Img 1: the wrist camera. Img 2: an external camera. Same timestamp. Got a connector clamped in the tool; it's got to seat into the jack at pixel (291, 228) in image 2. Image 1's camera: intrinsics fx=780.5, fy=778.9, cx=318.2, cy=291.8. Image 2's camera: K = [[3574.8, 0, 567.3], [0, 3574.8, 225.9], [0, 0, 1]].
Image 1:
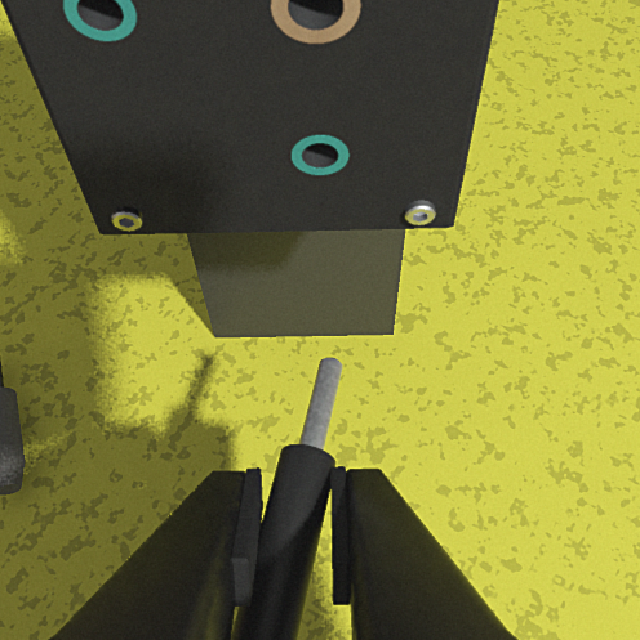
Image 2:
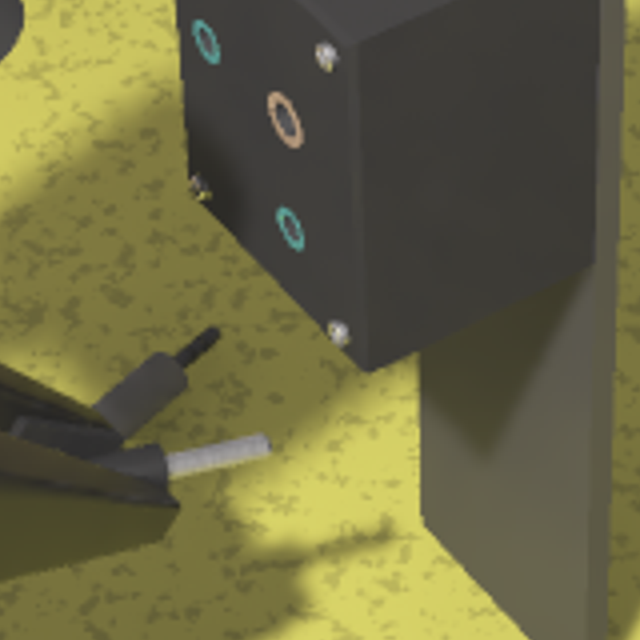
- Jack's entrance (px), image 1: (320, 155)
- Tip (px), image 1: (331, 361)
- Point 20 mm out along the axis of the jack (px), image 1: (321, 287)
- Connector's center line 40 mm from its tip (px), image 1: (273, 601)
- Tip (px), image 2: (268, 444)
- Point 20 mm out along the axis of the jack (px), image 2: (179, 280)
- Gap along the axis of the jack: 7.0 mm
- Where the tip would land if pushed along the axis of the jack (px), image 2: (305, 426)
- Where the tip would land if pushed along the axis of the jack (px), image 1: (331, 325)

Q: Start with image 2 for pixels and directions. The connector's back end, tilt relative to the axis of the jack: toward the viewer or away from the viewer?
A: Away

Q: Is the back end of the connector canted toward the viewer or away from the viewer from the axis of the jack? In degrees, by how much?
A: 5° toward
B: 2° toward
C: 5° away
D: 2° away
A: C

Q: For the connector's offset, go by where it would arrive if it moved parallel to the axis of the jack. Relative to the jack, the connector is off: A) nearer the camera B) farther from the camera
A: B

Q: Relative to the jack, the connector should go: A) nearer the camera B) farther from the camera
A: A

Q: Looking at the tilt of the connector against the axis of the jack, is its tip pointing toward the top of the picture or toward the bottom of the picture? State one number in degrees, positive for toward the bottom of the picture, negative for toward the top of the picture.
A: 13

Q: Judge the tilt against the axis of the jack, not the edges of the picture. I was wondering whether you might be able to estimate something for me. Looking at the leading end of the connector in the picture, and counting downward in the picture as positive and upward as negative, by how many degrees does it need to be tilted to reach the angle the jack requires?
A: -13°

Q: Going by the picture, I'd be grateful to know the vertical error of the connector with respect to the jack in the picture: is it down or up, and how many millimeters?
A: Down, 29.1 mm

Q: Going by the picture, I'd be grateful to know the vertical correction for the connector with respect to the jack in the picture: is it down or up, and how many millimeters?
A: Up, 29.1 mm
